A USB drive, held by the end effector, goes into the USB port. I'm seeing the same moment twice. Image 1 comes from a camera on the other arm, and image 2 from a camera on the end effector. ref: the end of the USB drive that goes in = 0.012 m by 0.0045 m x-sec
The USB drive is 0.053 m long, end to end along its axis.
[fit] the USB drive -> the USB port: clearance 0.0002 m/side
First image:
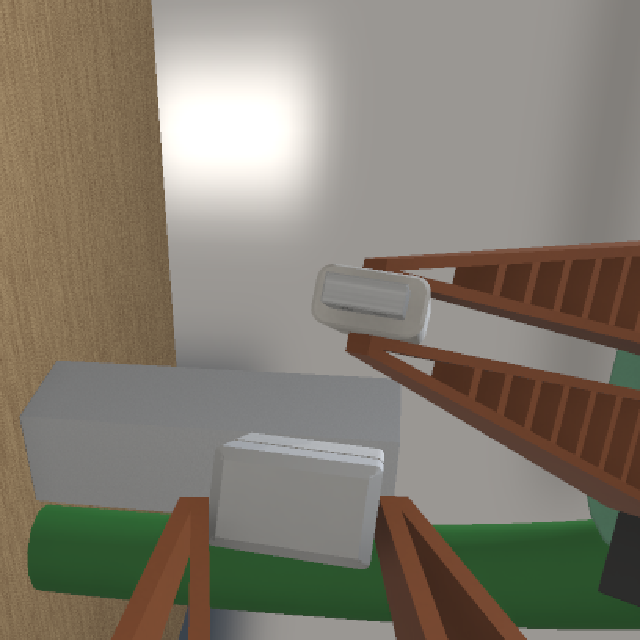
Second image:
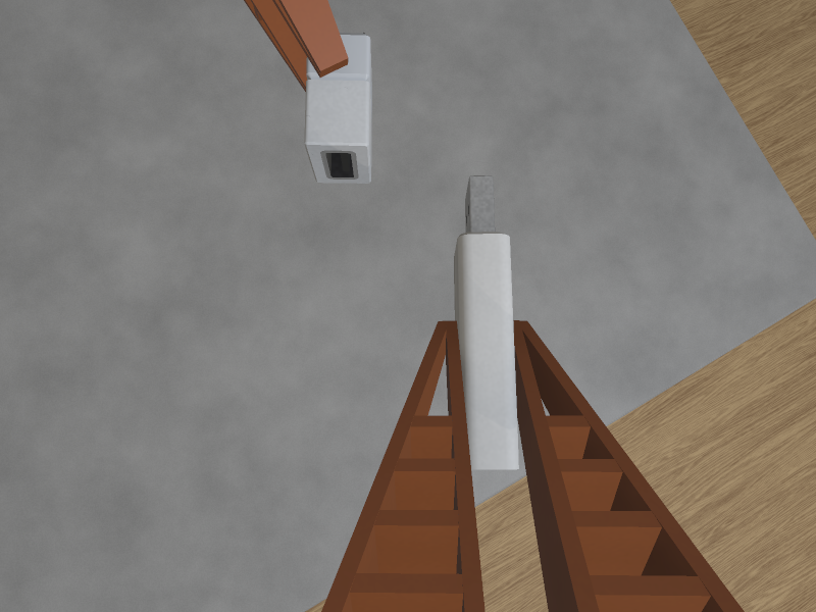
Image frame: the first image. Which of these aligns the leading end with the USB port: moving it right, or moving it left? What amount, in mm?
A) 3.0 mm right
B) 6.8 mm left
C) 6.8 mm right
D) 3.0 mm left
B

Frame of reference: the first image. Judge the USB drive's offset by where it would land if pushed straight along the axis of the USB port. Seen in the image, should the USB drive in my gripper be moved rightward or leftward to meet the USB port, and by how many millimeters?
Leftward, 6.8 mm

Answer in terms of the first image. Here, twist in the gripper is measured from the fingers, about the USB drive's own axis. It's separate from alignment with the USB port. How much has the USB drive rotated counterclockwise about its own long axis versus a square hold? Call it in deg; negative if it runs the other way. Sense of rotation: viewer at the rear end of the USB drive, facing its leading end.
0.0

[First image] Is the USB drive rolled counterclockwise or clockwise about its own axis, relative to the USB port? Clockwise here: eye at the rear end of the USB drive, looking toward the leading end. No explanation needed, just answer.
Counterclockwise

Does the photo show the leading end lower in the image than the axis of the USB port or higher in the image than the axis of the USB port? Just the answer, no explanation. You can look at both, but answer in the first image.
Higher

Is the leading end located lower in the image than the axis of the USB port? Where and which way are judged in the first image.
No

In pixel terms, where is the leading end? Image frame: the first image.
[363, 293]

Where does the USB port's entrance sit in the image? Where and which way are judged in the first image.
[309, 482]

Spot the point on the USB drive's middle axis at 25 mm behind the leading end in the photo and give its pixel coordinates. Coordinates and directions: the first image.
[374, 306]

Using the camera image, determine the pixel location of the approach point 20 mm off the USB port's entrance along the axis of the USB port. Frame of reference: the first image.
[320, 467]

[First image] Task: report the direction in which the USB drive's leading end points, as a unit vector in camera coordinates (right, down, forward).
[-0.28, 0.11, -0.96]

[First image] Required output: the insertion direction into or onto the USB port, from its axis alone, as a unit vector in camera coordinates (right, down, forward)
[-0.23, 0.11, -0.97]

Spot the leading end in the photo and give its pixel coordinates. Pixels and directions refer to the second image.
[478, 188]

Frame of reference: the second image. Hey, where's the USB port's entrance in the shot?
[340, 165]

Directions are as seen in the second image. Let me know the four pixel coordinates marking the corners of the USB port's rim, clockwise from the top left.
[325, 152], [350, 153], [354, 177], [331, 177]

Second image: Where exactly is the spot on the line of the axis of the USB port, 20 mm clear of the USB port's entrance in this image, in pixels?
[338, 261]

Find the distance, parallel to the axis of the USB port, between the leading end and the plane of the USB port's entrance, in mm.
5.8 mm

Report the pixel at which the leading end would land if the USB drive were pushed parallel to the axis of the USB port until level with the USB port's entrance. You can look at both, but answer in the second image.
[477, 160]

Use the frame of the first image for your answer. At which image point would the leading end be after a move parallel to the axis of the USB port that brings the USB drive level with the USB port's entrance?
[362, 289]

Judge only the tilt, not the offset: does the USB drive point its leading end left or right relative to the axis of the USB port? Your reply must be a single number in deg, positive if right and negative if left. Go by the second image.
-0.1

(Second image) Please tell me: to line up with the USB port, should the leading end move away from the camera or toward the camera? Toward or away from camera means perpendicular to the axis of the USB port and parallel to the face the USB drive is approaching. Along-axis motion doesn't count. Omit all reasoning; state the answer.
Away

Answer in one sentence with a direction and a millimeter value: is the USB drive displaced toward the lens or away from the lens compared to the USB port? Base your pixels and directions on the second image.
It is displaced 2.6 mm toward the lens.

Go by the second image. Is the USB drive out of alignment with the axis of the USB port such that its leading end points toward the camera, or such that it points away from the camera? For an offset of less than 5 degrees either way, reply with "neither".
neither

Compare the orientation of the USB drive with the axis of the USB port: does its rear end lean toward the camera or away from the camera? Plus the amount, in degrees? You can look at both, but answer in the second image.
2.5 degrees toward
